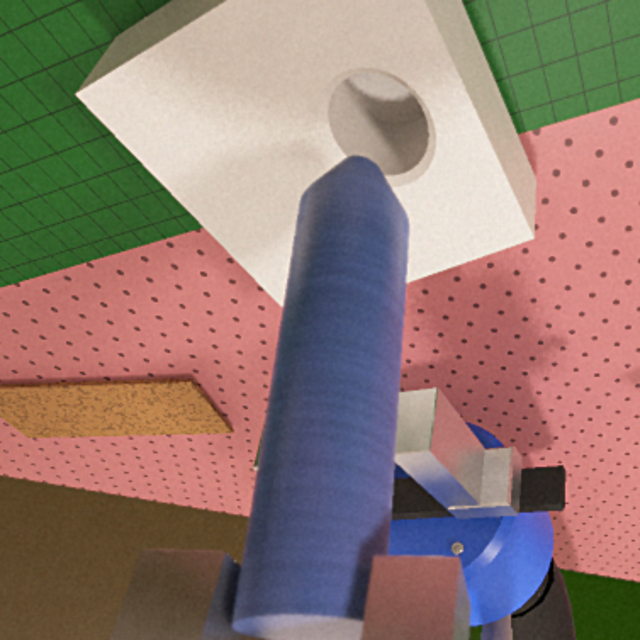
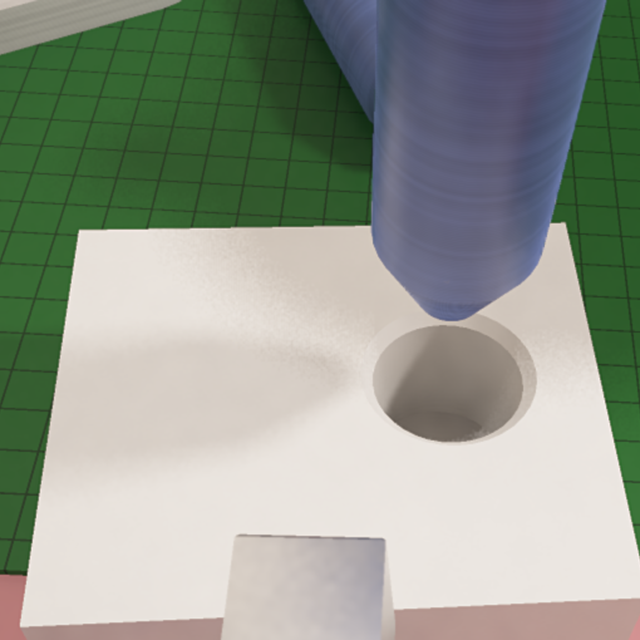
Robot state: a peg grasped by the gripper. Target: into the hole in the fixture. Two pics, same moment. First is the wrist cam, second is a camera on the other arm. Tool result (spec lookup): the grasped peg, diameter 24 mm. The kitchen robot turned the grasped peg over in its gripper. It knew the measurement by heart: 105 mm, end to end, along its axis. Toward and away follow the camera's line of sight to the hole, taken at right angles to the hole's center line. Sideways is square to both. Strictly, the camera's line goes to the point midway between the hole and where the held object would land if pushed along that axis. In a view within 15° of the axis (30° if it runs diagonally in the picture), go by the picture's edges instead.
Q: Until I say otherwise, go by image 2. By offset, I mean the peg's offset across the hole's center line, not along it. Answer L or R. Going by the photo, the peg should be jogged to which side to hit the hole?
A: R
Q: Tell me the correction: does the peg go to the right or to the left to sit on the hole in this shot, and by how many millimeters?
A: To the right, 1.2 millimeters
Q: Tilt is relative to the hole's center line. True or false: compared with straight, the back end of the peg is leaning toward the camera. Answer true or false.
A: true
